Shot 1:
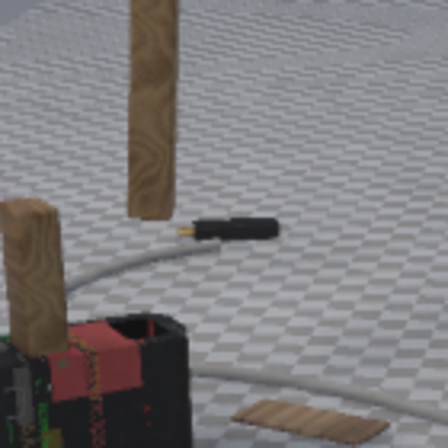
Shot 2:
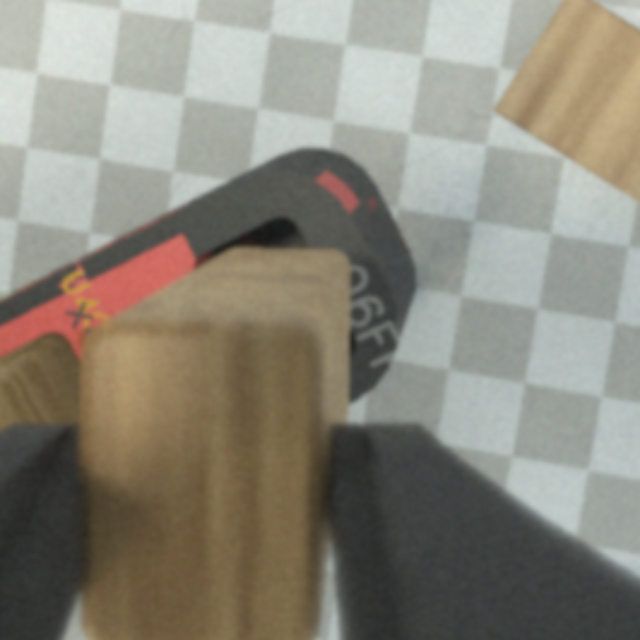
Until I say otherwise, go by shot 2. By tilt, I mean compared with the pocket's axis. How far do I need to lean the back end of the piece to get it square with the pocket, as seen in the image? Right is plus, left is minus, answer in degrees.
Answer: -4°
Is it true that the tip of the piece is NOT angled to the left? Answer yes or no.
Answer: no
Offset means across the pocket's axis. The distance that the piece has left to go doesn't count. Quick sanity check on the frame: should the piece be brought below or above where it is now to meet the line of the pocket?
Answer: Below
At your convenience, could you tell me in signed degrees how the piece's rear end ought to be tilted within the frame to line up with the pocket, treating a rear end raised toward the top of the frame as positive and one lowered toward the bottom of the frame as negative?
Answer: -5°
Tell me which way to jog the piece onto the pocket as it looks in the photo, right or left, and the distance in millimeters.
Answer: Left, 5.9 millimeters
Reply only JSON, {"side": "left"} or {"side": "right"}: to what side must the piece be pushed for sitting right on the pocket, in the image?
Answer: {"side": "left"}
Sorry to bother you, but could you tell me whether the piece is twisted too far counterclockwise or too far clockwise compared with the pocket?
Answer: Clockwise
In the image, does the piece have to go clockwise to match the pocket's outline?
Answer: No.
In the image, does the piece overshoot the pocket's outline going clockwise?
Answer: Yes.
